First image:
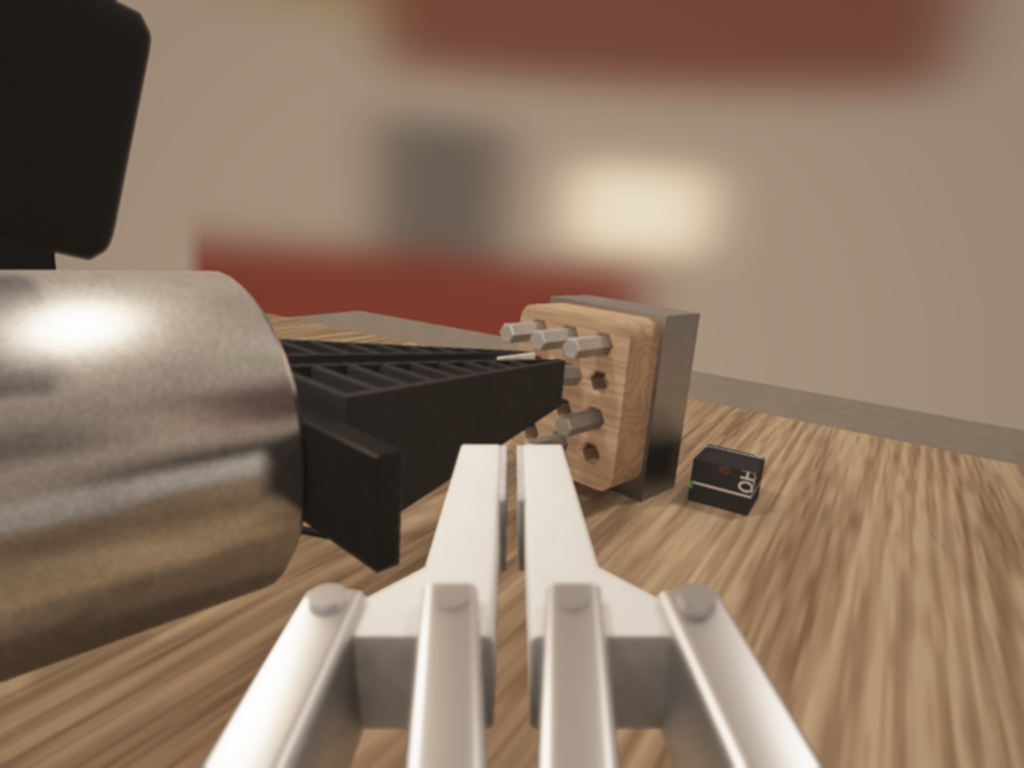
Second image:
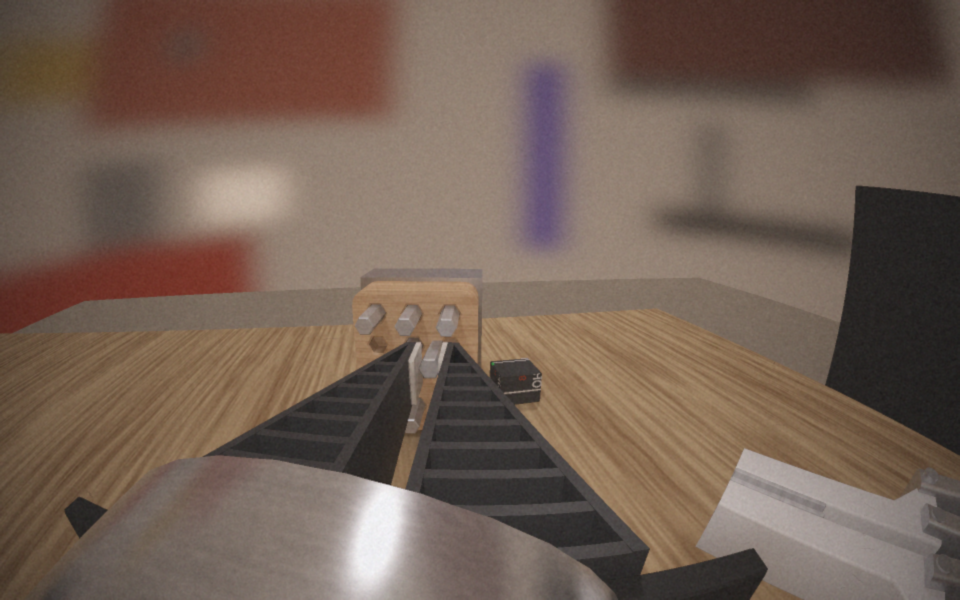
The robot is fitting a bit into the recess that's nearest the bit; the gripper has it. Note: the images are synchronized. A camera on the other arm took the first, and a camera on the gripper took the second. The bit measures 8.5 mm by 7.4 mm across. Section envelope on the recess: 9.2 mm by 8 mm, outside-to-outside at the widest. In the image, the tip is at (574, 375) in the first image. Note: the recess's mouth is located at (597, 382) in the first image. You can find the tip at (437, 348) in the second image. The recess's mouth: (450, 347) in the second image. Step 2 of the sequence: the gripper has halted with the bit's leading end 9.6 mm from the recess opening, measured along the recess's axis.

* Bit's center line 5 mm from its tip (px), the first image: (567, 375)
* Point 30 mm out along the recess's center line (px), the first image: (549, 391)
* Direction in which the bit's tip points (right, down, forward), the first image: [0.68, -0.02, 0.73]
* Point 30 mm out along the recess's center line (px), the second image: (444, 373)
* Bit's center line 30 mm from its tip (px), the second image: (429, 368)
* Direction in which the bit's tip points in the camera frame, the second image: [0.00, -0.13, 0.99]
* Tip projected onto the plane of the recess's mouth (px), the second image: (439, 341)
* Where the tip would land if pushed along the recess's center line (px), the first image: (589, 372)
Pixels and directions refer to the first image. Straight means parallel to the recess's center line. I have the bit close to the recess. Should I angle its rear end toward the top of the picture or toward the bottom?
Bottom
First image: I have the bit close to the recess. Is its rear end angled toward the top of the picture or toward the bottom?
Top
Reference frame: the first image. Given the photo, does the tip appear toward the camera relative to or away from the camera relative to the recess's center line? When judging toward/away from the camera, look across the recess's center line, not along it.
Away
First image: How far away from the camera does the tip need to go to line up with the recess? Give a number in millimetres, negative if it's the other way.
-3.3
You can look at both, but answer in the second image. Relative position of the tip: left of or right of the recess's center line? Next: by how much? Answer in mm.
Left, 5.2 mm
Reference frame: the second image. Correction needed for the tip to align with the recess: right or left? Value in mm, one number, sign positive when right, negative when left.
5.2
